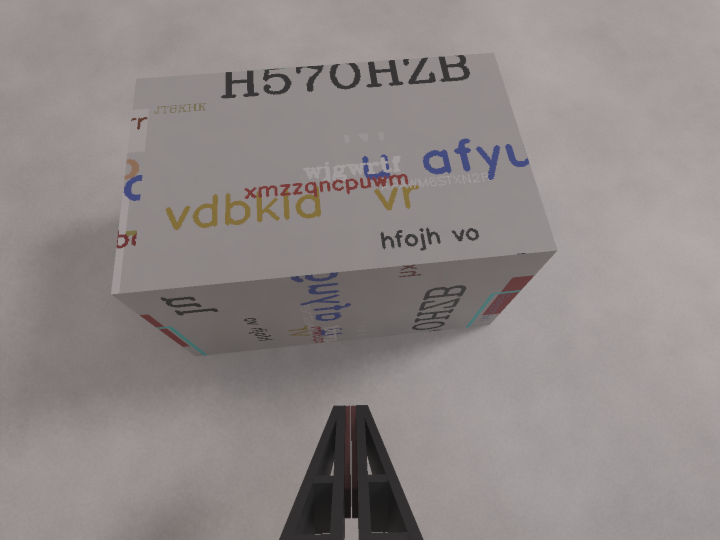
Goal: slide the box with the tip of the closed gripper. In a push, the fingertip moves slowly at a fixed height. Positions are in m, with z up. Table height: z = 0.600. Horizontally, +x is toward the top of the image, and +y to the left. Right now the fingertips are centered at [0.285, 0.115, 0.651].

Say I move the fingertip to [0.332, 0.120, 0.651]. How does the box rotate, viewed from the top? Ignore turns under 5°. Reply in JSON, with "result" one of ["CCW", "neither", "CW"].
{"result": "neither"}

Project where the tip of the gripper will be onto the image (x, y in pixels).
[334, 242]

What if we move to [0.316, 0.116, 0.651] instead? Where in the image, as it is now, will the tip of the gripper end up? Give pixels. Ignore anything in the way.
[350, 298]

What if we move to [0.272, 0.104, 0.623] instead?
[391, 474]

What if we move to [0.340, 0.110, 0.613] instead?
[366, 272]

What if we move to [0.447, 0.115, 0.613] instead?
[354, 61]
